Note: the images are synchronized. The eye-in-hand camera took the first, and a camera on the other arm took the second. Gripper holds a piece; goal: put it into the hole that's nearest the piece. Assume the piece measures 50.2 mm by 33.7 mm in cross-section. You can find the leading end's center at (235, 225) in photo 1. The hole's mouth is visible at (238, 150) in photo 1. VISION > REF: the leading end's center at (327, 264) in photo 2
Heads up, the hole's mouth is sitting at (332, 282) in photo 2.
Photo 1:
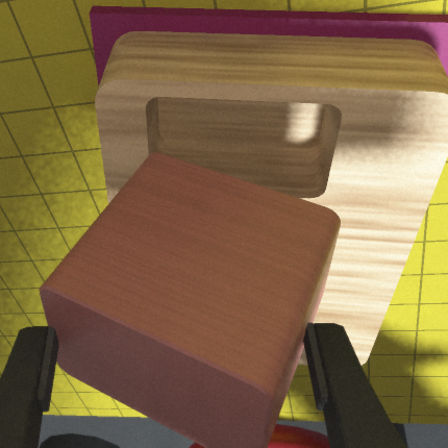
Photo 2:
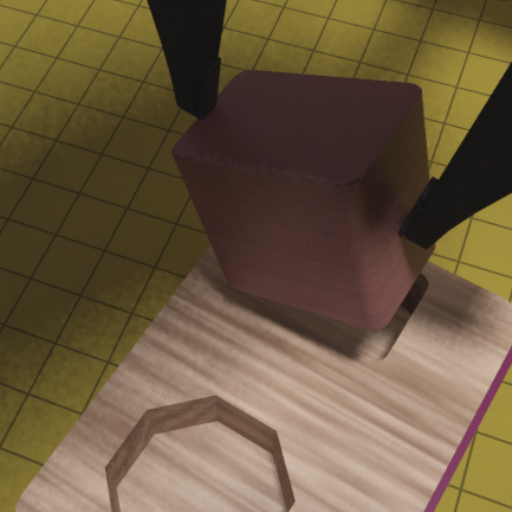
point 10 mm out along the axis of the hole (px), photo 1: (238, 175)
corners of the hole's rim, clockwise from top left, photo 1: (144, 95), (344, 104), (323, 199), (150, 188)
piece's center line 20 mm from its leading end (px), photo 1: (202, 282)
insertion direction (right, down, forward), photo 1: [0.13, -0.64, 0.75]
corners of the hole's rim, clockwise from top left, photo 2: (289, 207), (433, 279), (380, 366), (232, 285)
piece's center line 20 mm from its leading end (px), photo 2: (313, 210)
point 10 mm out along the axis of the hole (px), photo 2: (336, 264)
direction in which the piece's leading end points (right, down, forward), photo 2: [0.32, 0.57, 0.76]
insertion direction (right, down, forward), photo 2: [0.04, 0.40, 0.91]
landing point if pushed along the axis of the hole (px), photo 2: (319, 301)
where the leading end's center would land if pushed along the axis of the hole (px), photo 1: (236, 170)
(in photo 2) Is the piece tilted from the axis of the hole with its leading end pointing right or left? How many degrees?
19° right
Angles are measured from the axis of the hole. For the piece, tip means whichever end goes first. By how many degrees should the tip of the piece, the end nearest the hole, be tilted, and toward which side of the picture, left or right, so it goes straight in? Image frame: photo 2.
19° to the left
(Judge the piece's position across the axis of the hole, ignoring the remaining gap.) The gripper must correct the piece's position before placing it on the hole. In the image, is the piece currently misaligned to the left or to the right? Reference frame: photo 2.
To the left
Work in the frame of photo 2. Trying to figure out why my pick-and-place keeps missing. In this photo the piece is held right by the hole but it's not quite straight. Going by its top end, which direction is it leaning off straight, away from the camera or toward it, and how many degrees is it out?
Away from the camera, 8°
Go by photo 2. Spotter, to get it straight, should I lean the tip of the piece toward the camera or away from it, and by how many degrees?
Away from the camera, 8°
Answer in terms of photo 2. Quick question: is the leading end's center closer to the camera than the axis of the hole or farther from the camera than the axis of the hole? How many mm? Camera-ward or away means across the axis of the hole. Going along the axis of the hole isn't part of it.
7.4 mm closer
